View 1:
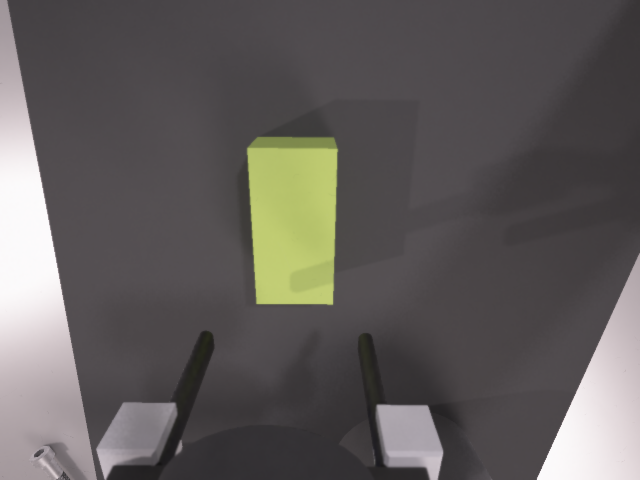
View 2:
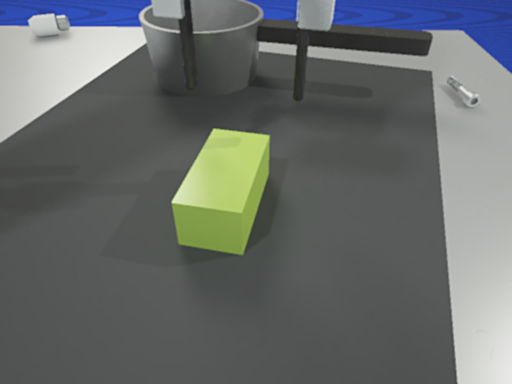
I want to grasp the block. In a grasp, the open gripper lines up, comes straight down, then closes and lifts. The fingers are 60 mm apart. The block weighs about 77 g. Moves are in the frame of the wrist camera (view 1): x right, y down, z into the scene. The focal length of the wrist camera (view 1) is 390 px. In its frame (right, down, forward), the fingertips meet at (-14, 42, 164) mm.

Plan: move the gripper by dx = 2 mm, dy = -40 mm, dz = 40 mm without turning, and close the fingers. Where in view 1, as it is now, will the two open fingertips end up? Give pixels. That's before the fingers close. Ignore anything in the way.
(239, 243) and (355, 245)

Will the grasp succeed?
Yes
